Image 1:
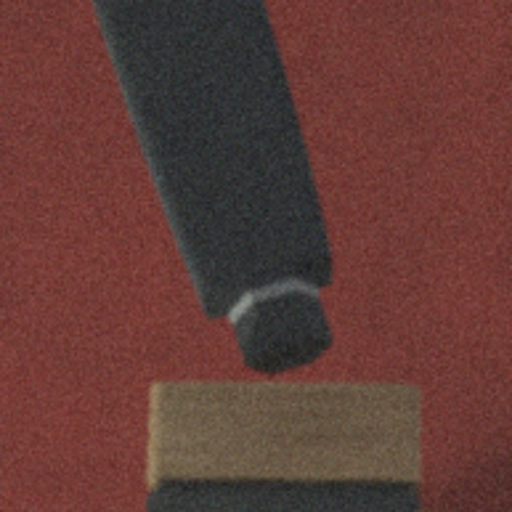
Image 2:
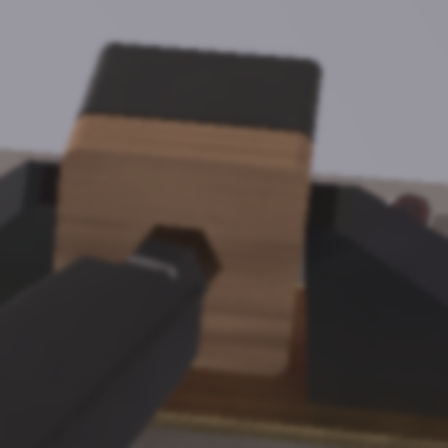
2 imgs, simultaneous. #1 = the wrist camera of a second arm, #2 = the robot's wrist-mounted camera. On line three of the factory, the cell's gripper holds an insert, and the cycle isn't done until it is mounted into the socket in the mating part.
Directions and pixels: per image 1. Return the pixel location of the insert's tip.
[290, 356]

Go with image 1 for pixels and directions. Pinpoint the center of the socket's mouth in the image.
[289, 424]

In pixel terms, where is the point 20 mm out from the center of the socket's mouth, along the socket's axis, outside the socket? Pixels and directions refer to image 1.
[295, 171]

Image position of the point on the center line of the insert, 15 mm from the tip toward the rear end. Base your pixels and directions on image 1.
[234, 178]

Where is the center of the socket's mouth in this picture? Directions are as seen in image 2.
[175, 263]

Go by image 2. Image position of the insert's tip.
[168, 277]

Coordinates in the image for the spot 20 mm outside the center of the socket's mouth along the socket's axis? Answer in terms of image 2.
[147, 386]

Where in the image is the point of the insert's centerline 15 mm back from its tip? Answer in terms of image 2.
[80, 360]

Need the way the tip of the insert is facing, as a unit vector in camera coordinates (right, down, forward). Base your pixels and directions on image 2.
[0.53, -0.43, 0.73]

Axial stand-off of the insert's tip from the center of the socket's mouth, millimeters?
5.8 mm

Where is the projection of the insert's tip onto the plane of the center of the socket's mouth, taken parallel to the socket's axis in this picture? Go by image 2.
[175, 244]

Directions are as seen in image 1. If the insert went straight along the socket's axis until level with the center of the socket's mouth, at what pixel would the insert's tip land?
[289, 431]

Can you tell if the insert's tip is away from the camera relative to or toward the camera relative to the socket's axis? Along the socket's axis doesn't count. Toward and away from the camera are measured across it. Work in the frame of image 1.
away

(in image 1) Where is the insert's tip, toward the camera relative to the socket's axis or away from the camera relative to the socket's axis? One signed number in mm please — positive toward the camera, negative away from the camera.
-1.5

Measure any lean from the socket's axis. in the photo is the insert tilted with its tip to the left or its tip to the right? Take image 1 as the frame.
right

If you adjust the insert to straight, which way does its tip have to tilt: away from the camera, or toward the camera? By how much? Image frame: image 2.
Away from the camera, 2 degrees

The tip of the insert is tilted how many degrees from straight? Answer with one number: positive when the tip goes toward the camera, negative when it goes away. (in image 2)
+2°
